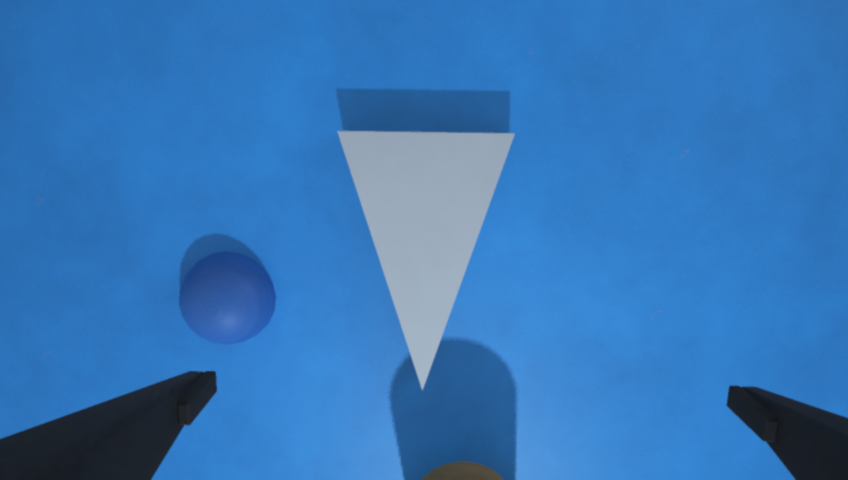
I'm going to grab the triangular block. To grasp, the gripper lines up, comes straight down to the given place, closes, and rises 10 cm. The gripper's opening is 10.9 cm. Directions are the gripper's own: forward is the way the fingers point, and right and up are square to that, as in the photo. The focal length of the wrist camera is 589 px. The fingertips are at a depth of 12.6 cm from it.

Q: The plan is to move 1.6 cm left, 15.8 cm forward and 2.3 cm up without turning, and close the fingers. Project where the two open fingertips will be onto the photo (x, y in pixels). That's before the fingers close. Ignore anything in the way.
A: [301, 189] and [533, 195]

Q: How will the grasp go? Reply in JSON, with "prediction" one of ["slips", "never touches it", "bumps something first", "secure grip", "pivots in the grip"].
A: {"prediction": "secure grip"}
